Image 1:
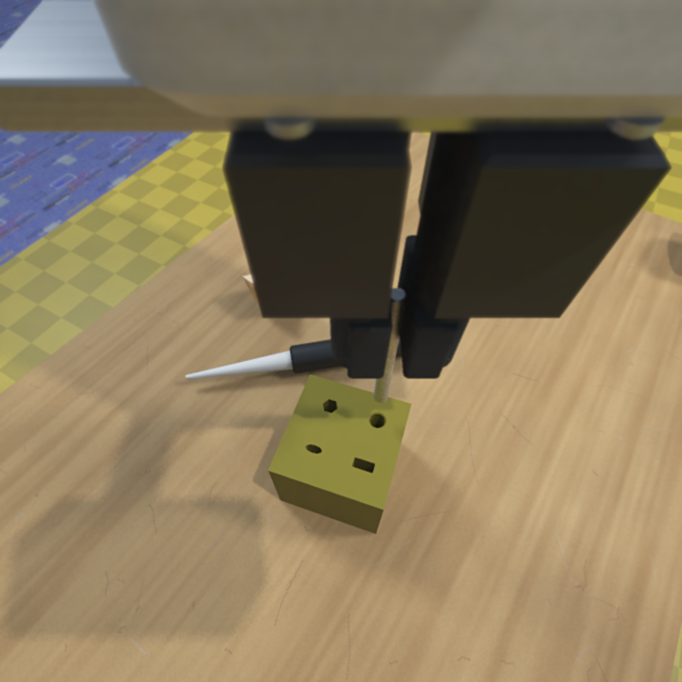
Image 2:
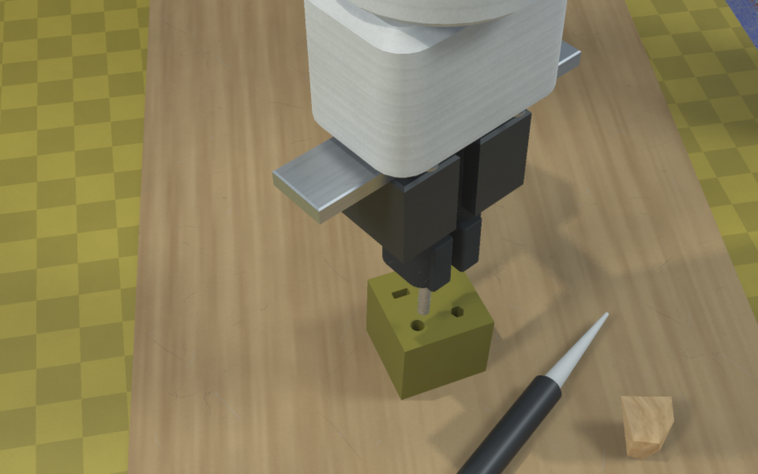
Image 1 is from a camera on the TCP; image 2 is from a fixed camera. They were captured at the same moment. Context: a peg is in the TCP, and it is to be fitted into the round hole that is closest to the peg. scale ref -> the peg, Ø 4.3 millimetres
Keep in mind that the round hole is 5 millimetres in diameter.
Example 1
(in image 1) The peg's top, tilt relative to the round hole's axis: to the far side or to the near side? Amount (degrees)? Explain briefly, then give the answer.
If it were straight, the peg would be seen about 29° from end-on
It's seen about 29° from end-on
Its top leans 29 - 29 = 0°
Answer: 0°
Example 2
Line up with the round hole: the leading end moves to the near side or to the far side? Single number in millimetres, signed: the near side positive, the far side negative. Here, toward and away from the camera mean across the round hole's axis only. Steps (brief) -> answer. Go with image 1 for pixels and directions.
Image 1: leading end at (380, 397), round hole at (377, 420)
Image 2: leading end at (423, 311), round hole at (417, 324)
Let g be the gap along the axis, d the offset away from image 1's camera, and s the offset to the right in image 1
s ≈ -0.2 mm
In image 1 it looks 6.8 mm out along the axis: 0.43 g + 0.9 d = 6.8
In image 2 it looks 4.9 mm out along the axis: 0.59 g - 0.66 d - 0.47 s = 4.9
Solving: g = 10.8 mm, d = 2.4 mm
Answer: 2.4
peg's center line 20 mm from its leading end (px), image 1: (386, 361)
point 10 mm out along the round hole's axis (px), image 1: (379, 405)
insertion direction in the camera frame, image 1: [0.00, 0.58, 0.81]
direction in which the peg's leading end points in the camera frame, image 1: [0.00, 0.58, 0.81]
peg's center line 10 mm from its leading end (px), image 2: (424, 293)
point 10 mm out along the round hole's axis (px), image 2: (419, 308)
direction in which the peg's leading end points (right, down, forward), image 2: [-0.03, 0.65, 0.76]
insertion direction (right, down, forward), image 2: [-0.03, 0.65, 0.76]
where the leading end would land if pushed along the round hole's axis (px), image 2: (421, 329)
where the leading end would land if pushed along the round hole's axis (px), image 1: (378, 413)
